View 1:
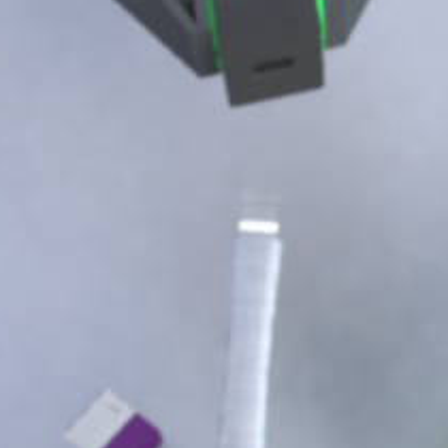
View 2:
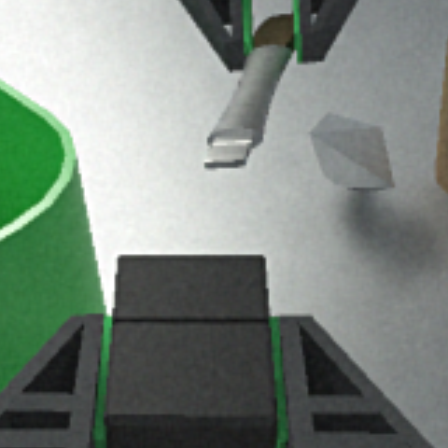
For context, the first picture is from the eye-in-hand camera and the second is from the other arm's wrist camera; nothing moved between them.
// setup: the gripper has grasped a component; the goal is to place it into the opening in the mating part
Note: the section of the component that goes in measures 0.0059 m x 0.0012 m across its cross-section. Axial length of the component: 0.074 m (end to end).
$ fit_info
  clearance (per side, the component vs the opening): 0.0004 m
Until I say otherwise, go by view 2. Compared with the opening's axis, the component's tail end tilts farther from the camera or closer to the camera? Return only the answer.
Farther
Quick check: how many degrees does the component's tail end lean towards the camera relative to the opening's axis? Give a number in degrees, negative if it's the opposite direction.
-14.6
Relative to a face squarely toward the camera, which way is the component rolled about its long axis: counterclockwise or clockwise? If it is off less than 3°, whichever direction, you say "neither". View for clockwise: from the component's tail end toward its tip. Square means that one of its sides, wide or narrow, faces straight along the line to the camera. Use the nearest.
Clockwise
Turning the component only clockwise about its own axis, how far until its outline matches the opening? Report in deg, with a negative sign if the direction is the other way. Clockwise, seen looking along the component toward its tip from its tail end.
-9.9
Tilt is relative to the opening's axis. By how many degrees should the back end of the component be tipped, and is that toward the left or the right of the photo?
11.1°, toward the left.
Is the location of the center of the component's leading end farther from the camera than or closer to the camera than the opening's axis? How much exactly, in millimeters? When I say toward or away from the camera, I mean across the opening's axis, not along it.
1.1 mm farther
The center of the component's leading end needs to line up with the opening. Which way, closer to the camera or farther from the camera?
Closer
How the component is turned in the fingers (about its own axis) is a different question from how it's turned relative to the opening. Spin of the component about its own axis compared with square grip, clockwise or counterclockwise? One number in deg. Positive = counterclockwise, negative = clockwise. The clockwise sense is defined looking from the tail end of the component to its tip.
-0.4
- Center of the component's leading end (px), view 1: (261, 190)
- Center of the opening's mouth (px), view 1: (272, 66)
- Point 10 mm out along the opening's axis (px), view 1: (279, 108)
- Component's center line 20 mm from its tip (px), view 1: (252, 308)
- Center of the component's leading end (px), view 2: (224, 164)
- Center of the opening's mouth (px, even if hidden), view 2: (190, 291)
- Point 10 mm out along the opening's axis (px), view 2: (190, 236)
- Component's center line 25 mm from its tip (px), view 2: (250, 102)
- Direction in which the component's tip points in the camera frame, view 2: [-0.24, 0.54, -0.80]
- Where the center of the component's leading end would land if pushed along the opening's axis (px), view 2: (229, 297)
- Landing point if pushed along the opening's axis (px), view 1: (247, 77)
